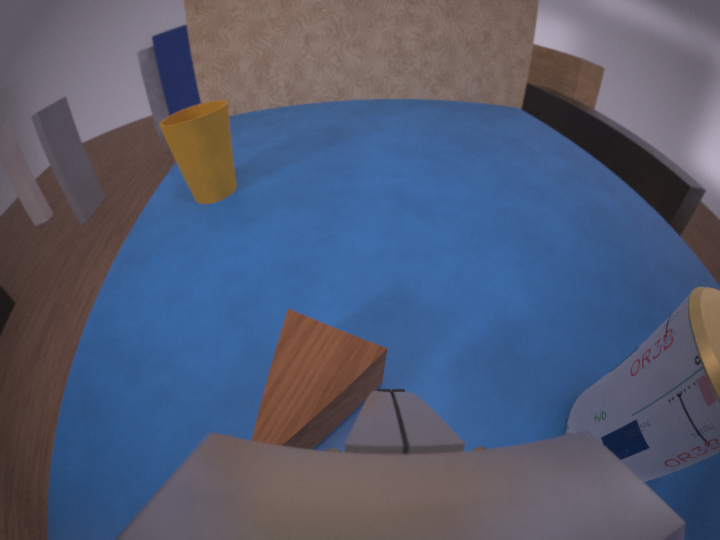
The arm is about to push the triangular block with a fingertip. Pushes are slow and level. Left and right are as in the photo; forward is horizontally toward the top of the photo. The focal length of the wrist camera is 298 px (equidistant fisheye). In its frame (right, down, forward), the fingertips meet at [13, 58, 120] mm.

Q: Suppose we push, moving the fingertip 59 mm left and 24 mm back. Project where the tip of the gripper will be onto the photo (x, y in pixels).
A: [250, 449]

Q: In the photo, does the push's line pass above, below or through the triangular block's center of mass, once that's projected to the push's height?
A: Below it

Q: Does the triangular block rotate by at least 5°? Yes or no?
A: Yes

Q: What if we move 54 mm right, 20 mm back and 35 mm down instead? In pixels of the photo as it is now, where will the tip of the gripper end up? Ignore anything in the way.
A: [484, 447]

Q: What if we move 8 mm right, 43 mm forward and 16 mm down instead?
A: [397, 337]

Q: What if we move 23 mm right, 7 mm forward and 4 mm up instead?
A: [440, 382]

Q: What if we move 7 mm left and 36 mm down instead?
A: [372, 422]
